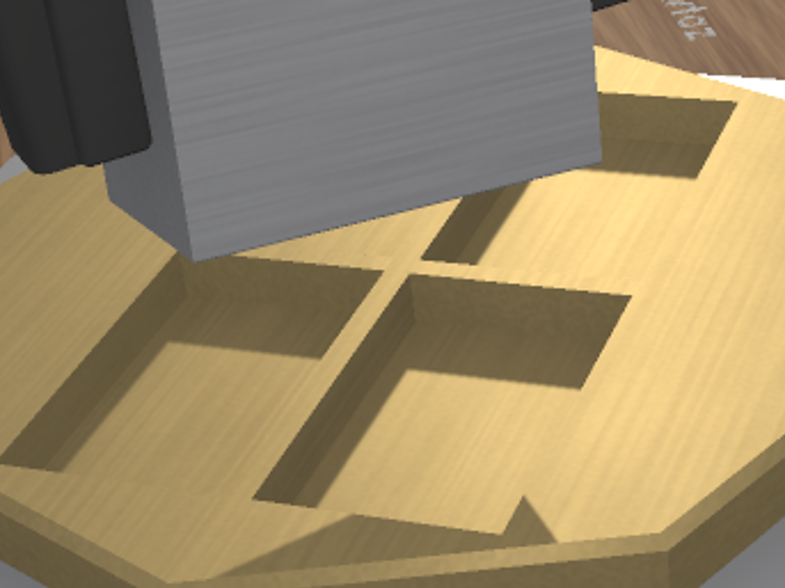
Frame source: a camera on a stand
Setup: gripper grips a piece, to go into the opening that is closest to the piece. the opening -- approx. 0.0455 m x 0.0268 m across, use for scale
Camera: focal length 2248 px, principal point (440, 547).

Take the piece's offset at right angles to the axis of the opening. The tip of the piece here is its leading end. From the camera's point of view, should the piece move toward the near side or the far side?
Toward the near side.
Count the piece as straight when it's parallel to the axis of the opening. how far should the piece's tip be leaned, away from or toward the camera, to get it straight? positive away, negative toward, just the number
+11°
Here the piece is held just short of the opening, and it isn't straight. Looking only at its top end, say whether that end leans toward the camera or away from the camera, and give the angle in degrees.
Away from the camera, 11°
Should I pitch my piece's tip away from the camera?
Yes.
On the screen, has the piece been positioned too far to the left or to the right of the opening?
It has been positioned too far to the left.
